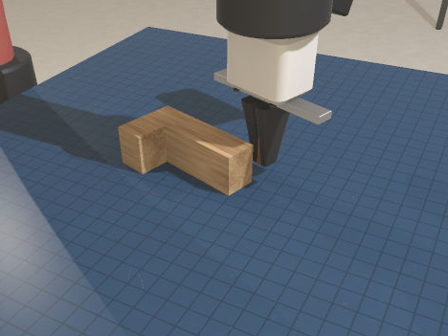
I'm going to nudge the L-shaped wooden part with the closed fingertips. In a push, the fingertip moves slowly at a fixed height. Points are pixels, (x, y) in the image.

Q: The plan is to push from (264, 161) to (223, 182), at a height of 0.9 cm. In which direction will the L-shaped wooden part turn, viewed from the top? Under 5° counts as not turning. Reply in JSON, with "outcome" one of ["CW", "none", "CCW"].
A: {"outcome": "CW"}
